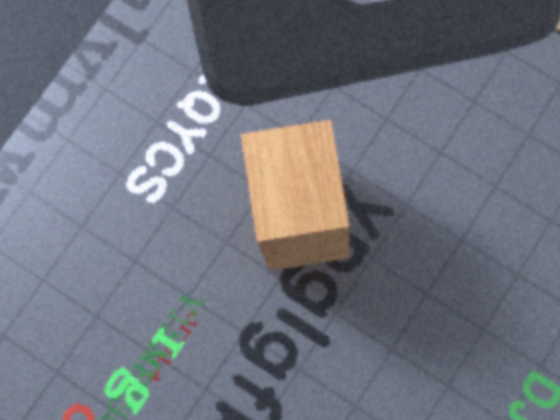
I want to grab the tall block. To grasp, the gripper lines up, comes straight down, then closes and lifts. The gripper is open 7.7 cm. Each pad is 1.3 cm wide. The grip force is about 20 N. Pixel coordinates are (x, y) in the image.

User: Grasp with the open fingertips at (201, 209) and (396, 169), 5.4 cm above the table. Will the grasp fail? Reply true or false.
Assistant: false
